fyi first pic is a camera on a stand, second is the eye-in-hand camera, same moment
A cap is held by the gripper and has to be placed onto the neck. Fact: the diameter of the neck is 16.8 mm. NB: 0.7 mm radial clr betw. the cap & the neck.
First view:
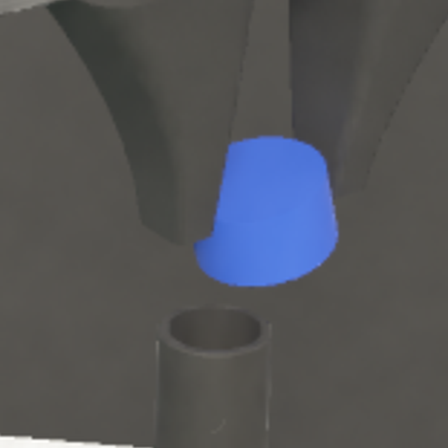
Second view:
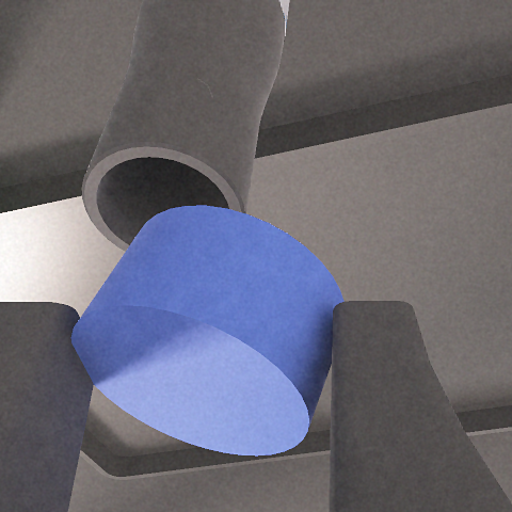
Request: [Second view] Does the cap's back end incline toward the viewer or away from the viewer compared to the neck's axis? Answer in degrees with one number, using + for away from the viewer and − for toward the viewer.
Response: 6
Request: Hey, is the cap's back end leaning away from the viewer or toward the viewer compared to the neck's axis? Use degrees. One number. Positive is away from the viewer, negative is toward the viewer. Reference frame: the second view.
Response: 6
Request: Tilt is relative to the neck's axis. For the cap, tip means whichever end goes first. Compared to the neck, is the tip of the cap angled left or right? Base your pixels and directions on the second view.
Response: Right.
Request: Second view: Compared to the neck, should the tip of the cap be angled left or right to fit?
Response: Left.
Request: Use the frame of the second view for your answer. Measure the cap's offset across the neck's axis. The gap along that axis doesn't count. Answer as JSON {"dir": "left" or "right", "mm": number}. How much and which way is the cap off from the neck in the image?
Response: {"dir": "right", "mm": 8.7}
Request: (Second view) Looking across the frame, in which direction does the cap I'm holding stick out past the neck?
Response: To the right.
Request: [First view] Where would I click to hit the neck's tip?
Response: (214, 328)
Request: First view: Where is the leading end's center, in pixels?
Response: (266, 244)
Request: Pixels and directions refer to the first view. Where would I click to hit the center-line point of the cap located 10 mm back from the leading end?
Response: (255, 188)
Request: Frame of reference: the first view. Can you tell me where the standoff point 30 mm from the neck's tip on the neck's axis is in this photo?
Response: (221, 139)
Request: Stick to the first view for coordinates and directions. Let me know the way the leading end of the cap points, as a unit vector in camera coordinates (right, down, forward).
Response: [0.21, 0.75, 0.62]
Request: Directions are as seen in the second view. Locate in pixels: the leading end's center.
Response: (240, 290)
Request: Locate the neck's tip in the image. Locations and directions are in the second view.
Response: (164, 211)
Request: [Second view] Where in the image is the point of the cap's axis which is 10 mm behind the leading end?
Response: (197, 374)
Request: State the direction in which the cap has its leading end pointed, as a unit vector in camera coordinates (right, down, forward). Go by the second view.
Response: [0.26, -0.75, 0.61]
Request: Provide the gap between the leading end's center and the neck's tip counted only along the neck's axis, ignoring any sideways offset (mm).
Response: 11.1
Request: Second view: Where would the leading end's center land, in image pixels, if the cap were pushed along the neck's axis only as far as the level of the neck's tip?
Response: (251, 212)
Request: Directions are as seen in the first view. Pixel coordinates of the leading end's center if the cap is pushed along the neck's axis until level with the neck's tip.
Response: (263, 312)
